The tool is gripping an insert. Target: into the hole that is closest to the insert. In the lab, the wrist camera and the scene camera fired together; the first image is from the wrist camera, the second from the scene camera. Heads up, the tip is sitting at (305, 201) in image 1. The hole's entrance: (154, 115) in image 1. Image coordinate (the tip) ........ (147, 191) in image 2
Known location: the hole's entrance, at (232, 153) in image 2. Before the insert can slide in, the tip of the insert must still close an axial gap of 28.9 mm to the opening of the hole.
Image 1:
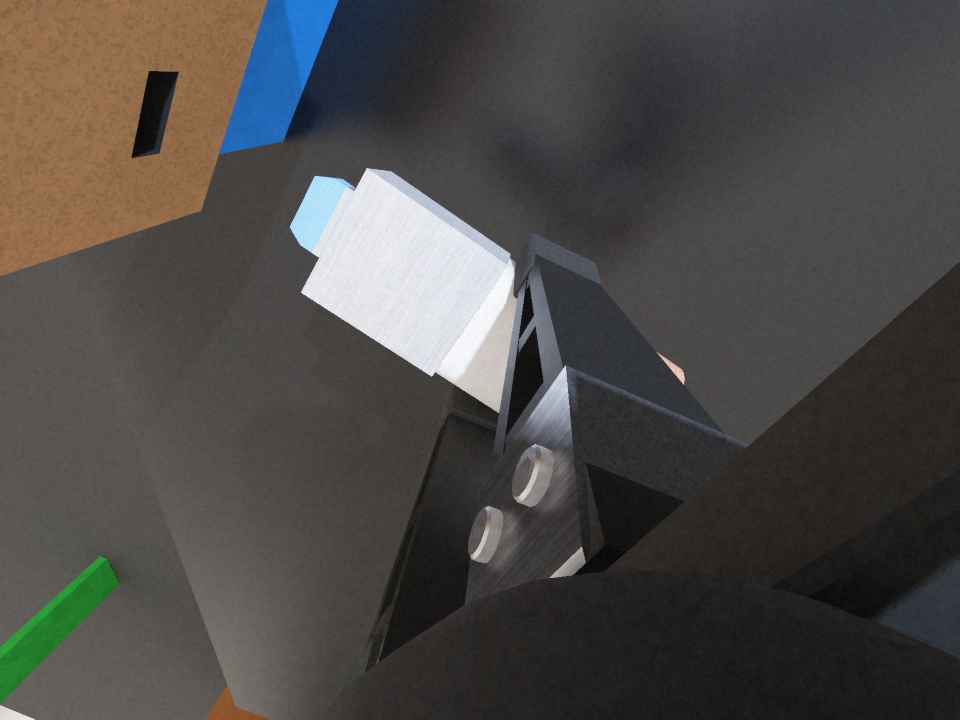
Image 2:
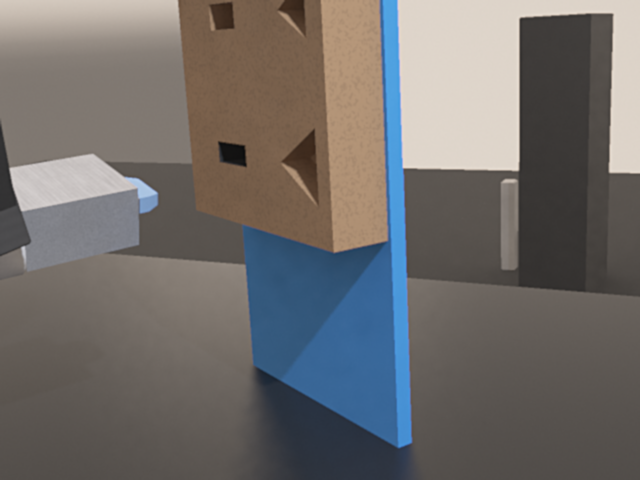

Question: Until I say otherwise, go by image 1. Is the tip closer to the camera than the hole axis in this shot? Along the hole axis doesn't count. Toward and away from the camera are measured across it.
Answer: no

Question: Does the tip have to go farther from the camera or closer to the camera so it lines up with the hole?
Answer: closer

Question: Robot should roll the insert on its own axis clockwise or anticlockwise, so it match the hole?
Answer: anticlockwise

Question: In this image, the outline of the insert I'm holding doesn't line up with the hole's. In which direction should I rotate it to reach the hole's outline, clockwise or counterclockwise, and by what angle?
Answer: Counterclockwise, 15°.

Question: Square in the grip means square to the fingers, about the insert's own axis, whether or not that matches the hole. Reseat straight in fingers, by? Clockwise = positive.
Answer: -15°

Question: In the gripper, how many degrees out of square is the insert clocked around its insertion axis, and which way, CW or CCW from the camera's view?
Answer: 15° CW

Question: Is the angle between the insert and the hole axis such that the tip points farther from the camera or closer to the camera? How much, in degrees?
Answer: 0°

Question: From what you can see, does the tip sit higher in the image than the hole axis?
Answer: yes

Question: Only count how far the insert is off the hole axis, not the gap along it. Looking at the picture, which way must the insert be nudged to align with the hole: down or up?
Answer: Down

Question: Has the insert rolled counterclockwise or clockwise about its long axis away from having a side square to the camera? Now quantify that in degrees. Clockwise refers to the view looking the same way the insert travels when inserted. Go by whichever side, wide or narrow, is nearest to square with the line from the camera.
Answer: 15° counterclockwise

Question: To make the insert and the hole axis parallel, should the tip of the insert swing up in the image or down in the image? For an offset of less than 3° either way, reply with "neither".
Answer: up

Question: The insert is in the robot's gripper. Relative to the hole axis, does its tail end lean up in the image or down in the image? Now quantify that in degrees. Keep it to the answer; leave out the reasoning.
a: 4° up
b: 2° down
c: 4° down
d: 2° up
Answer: a
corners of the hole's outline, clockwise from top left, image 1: (148, 71), (179, 71), (159, 153), (131, 158)
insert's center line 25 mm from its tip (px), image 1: (407, 269)
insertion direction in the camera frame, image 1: [-0.79, -0.61, -0.12]
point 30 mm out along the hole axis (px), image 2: (140, 166)
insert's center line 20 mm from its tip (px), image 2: (82, 204)
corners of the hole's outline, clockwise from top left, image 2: (217, 141), (245, 145), (247, 167), (219, 162)
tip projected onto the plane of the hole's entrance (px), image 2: (235, 178)
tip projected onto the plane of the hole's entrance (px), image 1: (186, 109)
